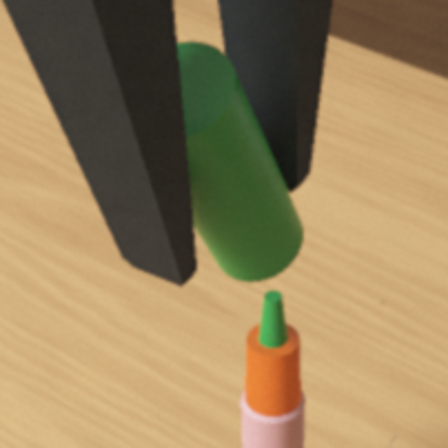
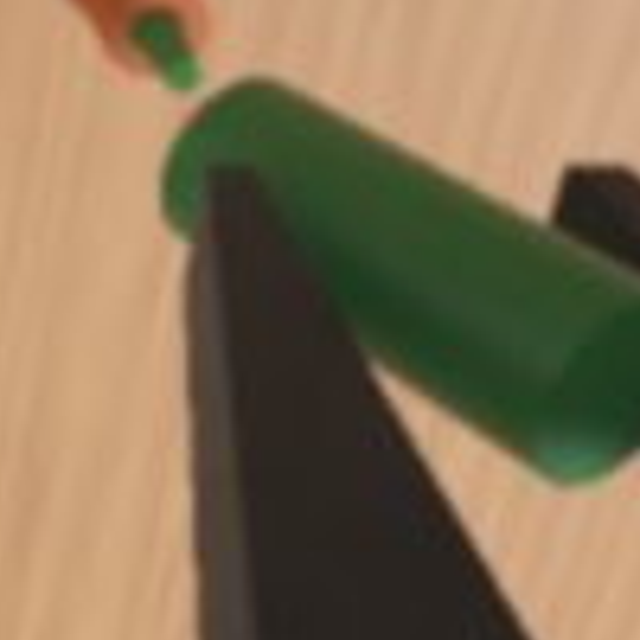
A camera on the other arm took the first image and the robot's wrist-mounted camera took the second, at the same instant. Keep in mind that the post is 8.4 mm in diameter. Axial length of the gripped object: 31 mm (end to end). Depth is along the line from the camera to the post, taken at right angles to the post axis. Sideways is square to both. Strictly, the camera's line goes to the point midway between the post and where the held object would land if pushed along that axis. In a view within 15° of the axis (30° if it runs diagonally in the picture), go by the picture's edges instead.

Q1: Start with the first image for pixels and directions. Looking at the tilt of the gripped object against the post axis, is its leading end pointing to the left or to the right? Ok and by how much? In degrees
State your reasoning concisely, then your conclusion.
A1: Leading end at [258, 241]
20 mm back along its center line: [210, 150]
If it were straight, that would be at [256, 98]
The difference has a component of 45.8 px to the left
At about 8.79 px/mm, that's 45.8 / 8.79 = 5.2 mm
Its tail end leans asin(5.2 / 20) = 15° that way, so its leading end points to the right
Answer: Right, 15 deg

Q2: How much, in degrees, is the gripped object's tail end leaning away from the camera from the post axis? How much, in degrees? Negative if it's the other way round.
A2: -23

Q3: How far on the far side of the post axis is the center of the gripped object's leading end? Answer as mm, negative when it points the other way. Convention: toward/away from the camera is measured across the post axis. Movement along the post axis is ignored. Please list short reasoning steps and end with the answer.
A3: The first image: leading end at [258, 241], post at [273, 295]
The second image: leading end at [229, 159], post at [183, 78]
Let g be the gap along the axis, d the offset away from the first image's camera, and s the offset to the right in the first image
s ≈ -1.9 mm
In the first image it looks 7.0 mm out along the axis: 0.78 g + 0.63 d + 0.01 s = 7.0
In the second image it looks 0.0 mm across the axis (right is positive): -1.0 d - 0.04 s = 0.0
Solving: g = 8.9 mm, d = 0.1 mm
Answer: 0.1

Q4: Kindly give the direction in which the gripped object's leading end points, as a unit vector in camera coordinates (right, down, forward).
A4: [0.25, 0.32, 0.91]

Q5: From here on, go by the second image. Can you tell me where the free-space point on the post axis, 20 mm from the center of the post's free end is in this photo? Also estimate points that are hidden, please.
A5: [264, 221]

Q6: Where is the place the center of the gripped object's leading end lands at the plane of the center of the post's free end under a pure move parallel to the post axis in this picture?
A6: [195, 98]

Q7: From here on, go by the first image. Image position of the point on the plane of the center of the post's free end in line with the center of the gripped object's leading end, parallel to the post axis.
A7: [259, 295]

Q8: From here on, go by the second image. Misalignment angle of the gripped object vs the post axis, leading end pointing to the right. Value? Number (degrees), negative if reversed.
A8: -22

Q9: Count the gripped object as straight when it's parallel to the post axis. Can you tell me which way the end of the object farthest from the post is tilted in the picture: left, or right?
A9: Right
